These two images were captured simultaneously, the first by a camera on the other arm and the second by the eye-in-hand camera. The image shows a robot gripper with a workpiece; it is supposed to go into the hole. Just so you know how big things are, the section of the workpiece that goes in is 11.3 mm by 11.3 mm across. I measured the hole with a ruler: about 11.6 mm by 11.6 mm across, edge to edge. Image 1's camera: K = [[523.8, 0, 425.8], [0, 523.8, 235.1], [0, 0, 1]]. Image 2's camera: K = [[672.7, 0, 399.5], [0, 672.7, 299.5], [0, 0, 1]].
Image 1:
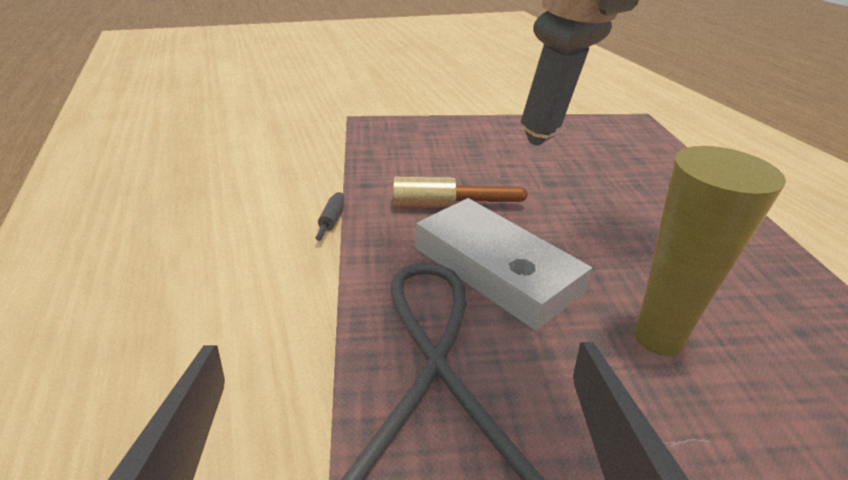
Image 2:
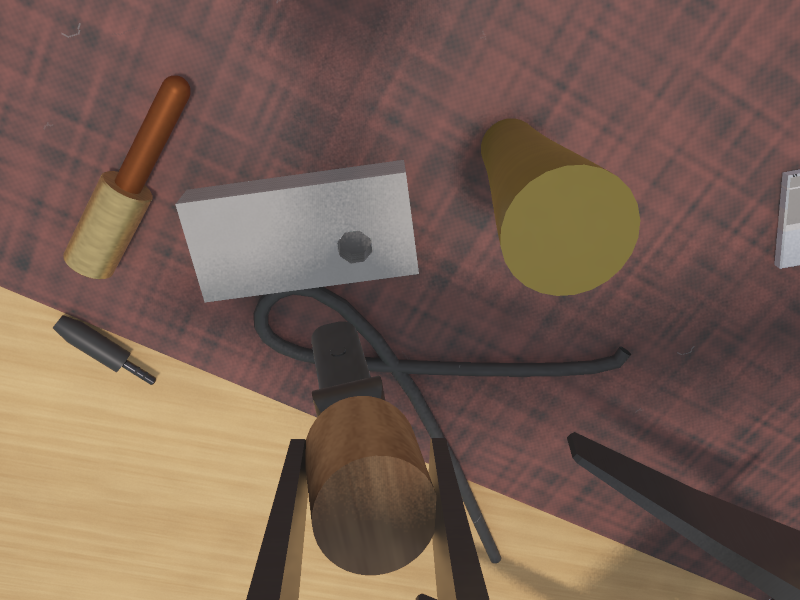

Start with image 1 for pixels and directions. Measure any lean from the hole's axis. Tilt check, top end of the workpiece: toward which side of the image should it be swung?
Left
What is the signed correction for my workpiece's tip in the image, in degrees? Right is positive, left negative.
7.8°
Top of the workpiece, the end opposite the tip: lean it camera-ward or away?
Away
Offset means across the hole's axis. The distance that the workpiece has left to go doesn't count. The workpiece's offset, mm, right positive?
-3.6 mm
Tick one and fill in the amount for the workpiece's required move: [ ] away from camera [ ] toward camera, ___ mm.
Toward camera, 2.4 mm
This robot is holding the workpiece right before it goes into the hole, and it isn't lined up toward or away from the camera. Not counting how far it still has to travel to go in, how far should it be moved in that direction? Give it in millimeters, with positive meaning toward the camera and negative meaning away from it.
+2.4 mm
